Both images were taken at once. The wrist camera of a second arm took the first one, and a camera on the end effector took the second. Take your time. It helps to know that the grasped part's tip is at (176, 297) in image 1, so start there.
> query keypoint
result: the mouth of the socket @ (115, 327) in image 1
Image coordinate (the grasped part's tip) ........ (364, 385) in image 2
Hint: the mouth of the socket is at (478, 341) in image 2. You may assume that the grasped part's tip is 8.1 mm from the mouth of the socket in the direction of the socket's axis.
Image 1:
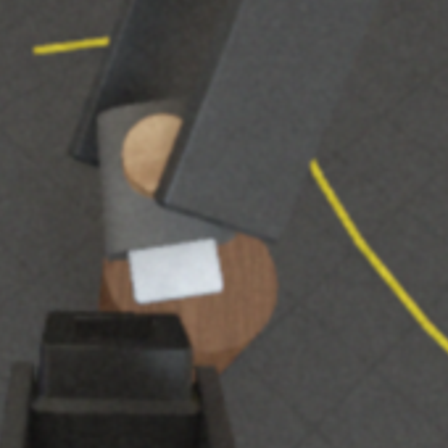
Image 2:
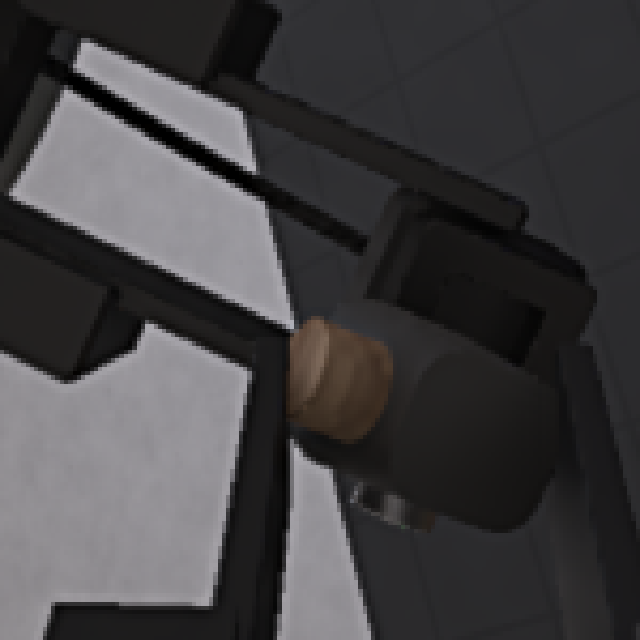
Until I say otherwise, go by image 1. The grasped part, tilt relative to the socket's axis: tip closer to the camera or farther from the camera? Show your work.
If it were straight, the grasped part would be seen about 78° from end-on
It's seen about 91° from end-on
Its tail end leans 91 - 78 = 13° farther from the camera, so its tip points closer to the camera
Answer: Closer
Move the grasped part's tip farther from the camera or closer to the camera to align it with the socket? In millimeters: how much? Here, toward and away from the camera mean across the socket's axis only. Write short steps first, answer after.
Image 1: tip at (176, 297), socket at (115, 327)
Image 2: tip at (364, 385), socket at (478, 341)
Let g be the gap along the axis, d the offset away from image 1's camera, and s the offset to the right in image 1
s ≈ 9.8 mm
In image 1 it looks 4.8 mm out along the axis: 0.97 g + 0.25 d - 0.01 s = 4.8
In image 2 it looks -4.6 mm out along the axis: 0.31 g + 0.88 d + 0.36 s = -4.6
Solving: g = 8.2 mm, d = -12.1 mm
Answer: Farther, 12.1 mm
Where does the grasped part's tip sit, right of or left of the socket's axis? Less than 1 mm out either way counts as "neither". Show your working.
Tip at (176, 297), socket at (115, 327)
Gap along the axis ≈ 8.1 mm
Pushed straight in, it lands at (175, 349)
Its miss has a component of 60.6 px right
Scale that way ≈ 6.21 px/mm
Offset = 60.6 / 6.21 = 9.8 mm
Answer: Right
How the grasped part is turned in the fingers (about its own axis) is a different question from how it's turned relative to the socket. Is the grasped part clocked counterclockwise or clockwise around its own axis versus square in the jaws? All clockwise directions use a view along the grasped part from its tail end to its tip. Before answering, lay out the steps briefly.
Across its tip, its midline runs from (138, 303) to (215, 291)
Square in the fingers, that would run from (141, 302) to (210, 292)
So it's rolled about 23° clockwise
Answer: Clockwise
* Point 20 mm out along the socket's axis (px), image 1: (117, 209)
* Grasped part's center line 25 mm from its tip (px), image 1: (151, 138)
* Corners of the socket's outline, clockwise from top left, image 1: (75, 317), (152, 318), (158, 338), (74, 337)
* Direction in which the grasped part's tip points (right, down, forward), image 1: [0.15, 0.98, -0.10]
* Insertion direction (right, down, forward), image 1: [-0.02, 0.99, 0.15]
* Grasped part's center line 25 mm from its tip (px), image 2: (464, 434)
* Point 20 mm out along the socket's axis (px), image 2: (514, 385)
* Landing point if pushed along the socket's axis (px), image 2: (356, 367)
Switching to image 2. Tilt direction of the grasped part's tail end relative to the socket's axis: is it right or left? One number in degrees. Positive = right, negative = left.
17
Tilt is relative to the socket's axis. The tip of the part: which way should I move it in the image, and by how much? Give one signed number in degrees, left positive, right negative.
-17°
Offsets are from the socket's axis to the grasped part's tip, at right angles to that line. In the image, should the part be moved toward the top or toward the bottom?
Top
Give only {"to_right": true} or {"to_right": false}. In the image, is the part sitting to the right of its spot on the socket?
{"to_right": false}
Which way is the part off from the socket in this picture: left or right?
left
